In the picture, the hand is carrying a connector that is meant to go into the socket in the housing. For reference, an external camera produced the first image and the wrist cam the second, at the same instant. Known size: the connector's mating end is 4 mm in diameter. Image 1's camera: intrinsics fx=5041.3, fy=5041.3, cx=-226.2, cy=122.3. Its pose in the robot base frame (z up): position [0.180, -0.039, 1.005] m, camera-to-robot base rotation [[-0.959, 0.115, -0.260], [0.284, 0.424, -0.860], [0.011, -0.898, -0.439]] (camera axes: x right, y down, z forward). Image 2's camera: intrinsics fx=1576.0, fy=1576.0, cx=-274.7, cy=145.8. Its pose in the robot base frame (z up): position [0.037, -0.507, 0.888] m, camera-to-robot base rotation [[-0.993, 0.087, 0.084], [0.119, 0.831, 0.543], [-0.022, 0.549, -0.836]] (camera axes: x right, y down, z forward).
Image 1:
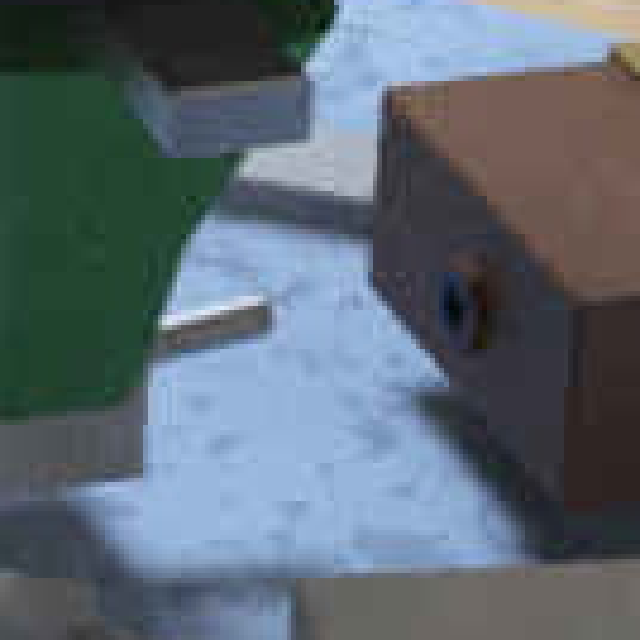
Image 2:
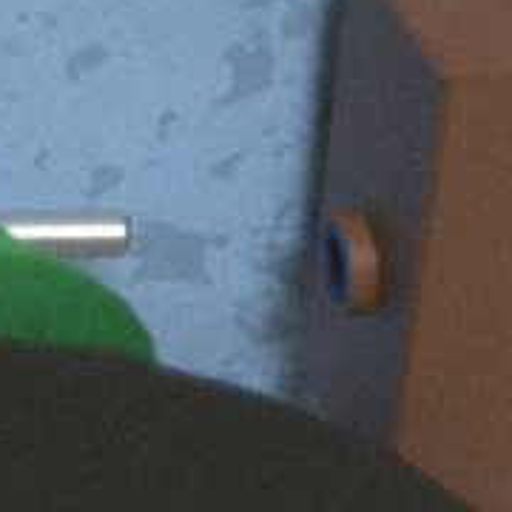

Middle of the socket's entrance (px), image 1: (453, 307)
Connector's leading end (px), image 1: (268, 314)
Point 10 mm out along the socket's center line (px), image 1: (354, 320)
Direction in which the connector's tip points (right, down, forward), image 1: [0.95, -0.23, 0.21]
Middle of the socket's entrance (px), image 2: (334, 263)
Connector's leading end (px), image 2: (130, 233)
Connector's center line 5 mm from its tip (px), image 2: (69, 233)
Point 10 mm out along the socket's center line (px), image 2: (213, 273)
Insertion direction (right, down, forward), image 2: [0.99, -0.09, -0.08]
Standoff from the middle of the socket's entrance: 17 mm
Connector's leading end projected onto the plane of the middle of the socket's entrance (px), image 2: (337, 216)
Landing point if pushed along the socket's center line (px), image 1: (434, 292)
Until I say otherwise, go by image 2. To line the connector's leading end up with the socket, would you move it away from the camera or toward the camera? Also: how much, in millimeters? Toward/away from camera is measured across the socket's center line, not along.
Away, 2 mm
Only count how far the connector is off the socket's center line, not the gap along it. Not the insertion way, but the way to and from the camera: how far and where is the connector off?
2 mm too close to the camera
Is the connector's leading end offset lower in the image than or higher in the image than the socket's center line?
Higher
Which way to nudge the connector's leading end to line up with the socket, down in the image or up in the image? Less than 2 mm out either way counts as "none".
Down
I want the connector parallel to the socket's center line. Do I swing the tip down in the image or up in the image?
Up
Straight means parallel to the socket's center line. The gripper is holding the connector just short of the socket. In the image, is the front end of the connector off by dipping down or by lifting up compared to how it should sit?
down
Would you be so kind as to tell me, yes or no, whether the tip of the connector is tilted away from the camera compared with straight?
No
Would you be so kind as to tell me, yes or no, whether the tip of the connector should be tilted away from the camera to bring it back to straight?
Yes
